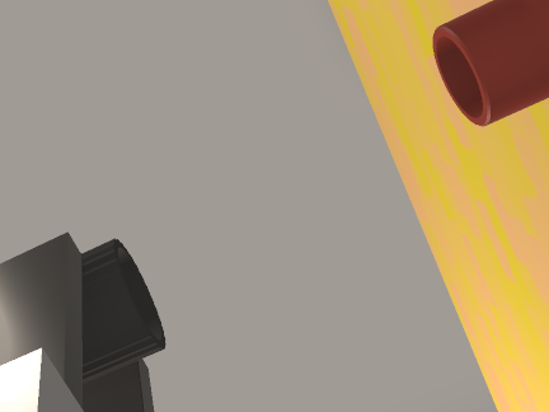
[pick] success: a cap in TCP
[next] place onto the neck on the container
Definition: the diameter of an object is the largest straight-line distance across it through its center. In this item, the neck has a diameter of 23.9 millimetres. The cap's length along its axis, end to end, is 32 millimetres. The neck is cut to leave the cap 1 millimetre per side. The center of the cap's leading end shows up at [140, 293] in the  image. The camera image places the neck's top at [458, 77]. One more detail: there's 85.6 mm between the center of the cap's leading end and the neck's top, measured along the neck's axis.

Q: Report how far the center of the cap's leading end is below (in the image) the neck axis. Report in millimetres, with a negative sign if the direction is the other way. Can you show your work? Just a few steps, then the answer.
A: Leading end at [140, 293], neck at [458, 77]
Gap along the axis ≈ 85.6 mm
Pushed straight on, it lands at [471, 146]
Its miss has a component of 68.3 px toward the bottom of the picture
Scale that way ≈ 4.45 px/mm
Offset = 68.3 / 4.45 = 15.3 mm
Final answer: 15.3

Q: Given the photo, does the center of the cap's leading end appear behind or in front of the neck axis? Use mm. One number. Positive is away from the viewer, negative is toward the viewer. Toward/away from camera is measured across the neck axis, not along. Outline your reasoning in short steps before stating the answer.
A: Leading end at [140, 293], neck at [458, 77]
Gap along the axis ≈ 85.6 mm
Pushed straight on, it lands at [471, 146]
Its miss has a component of 18.6 px away from the viewer
Scale that way ≈ 1.38 px/mm
Offset = 18.6 / 1.38 = 13.5 mm
Final answer: 13.5

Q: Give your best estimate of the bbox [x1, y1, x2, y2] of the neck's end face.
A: [432, 28, 487, 125]

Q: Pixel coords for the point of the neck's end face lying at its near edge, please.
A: [474, 67]

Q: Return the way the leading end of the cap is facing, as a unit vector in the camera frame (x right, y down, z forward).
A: [0.89, -0.41, -0.21]

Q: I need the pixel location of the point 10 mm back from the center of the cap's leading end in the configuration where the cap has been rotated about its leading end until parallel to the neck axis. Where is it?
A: [105, 308]
